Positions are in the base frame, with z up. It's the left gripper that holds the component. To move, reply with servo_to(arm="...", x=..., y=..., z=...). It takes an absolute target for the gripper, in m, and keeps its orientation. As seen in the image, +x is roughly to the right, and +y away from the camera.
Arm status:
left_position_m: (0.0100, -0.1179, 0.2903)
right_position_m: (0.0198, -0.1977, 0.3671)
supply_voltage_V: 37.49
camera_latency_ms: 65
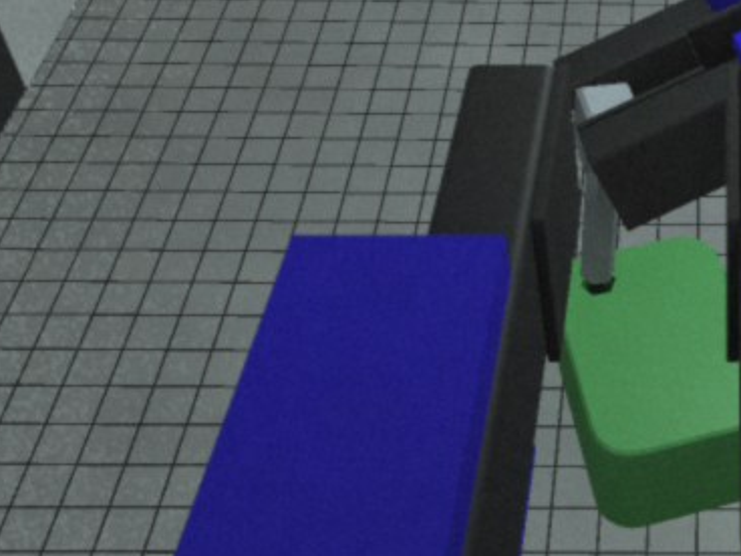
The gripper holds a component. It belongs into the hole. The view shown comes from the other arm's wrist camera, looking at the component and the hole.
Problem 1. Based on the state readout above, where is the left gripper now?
(0.0100, -0.1179, 0.2903)
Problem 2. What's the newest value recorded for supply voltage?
37.49 V
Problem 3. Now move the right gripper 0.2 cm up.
servo_to(arm="right", x=0.0198, y=-0.1977, z=0.3691)
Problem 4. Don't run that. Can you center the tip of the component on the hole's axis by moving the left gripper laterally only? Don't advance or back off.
servo_to(arm="left", x=0.0102, y=-0.1191, z=0.2903)
